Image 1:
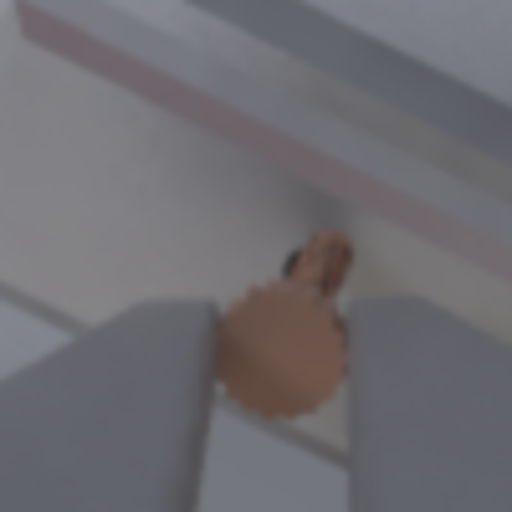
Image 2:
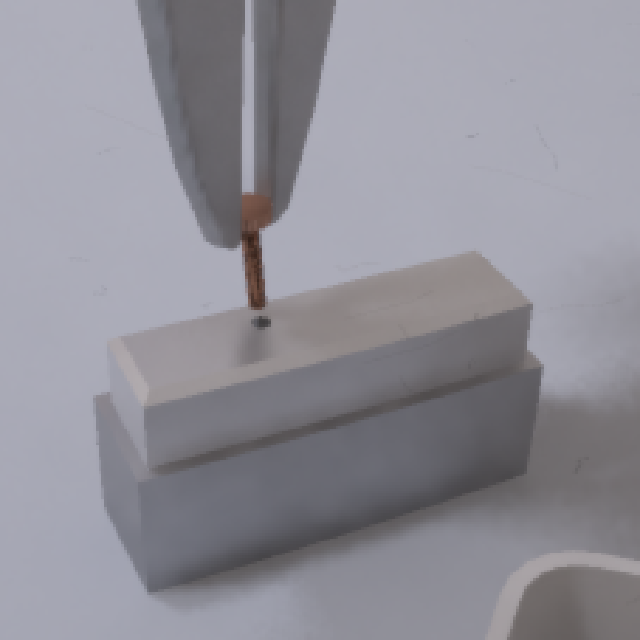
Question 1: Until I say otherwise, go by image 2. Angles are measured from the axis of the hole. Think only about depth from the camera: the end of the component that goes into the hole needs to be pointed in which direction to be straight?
Toward the camera
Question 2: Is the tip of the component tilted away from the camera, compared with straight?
Yes
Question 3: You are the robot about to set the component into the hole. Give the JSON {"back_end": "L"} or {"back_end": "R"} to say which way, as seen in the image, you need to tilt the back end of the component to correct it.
{"back_end": "R"}
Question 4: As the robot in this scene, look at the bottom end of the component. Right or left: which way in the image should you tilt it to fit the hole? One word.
left
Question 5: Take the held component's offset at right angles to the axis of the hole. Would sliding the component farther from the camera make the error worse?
Yes
